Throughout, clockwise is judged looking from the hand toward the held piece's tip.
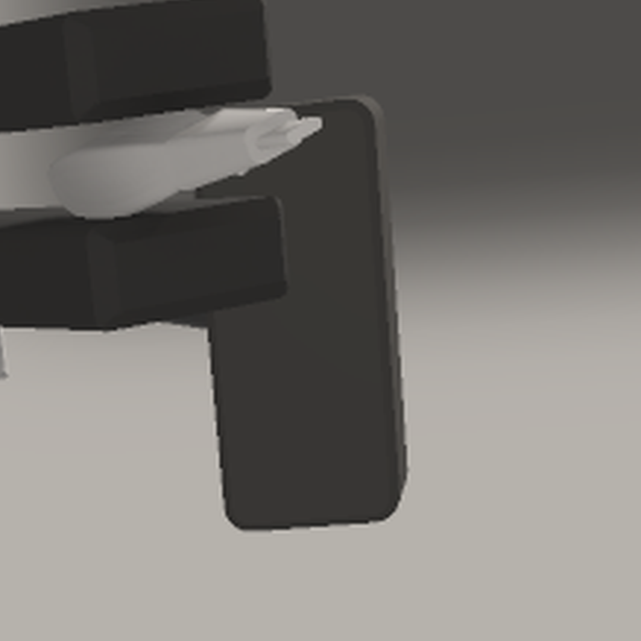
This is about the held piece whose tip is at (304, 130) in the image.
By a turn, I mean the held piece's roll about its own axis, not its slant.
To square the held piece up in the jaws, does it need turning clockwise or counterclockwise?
counterclockwise
